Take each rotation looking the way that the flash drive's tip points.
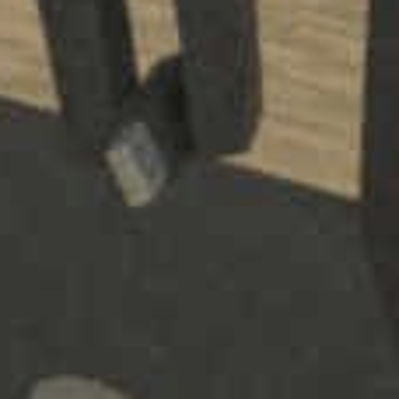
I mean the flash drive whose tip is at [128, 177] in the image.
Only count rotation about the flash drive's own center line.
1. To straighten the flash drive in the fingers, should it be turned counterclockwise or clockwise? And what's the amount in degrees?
Counterclockwise, 18°

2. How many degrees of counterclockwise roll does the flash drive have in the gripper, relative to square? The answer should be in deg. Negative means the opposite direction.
-18

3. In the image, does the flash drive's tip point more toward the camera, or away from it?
Toward
